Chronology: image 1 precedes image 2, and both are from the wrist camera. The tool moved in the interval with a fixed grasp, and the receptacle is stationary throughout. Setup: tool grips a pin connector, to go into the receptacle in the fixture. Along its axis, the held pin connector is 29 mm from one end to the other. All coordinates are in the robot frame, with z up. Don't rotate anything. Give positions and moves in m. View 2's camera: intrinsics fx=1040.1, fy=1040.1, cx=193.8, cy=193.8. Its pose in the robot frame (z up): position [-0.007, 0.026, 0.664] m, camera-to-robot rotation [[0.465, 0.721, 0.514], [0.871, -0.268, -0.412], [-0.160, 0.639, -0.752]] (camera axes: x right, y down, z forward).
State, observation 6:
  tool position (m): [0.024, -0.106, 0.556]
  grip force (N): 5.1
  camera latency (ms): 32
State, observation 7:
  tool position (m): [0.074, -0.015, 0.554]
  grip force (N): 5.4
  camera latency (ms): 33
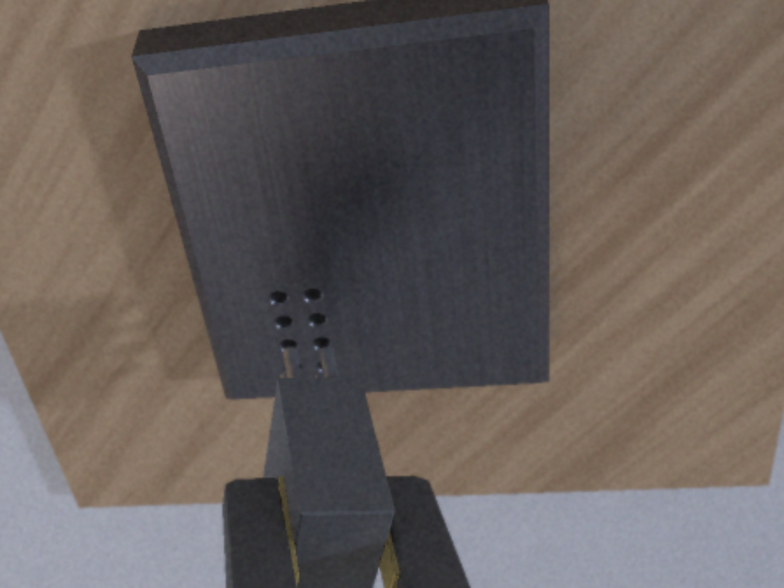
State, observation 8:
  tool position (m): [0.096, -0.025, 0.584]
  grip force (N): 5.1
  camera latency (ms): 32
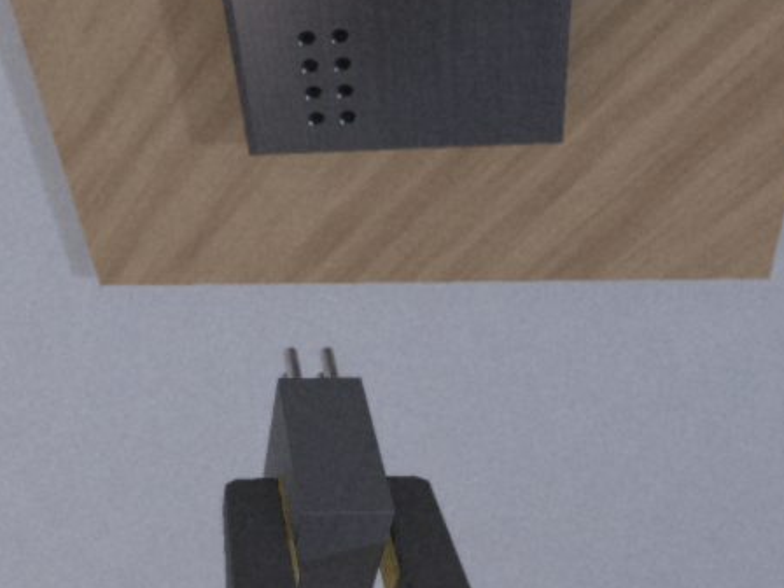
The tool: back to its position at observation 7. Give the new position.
[0.074, -0.015, 0.554]

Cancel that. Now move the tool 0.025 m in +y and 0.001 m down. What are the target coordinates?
[0.096, 0.000, 0.583]
